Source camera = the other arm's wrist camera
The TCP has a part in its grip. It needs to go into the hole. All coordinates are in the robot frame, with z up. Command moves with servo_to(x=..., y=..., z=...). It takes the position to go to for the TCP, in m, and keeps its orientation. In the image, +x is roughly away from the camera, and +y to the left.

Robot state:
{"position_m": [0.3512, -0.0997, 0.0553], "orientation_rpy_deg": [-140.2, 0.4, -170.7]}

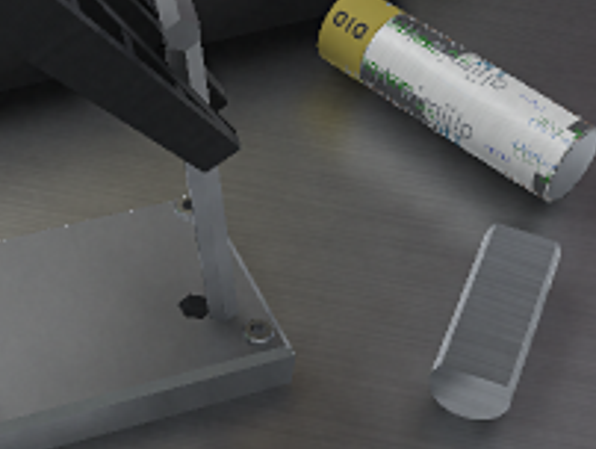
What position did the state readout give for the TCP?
[0.3512, -0.0997, 0.0553]
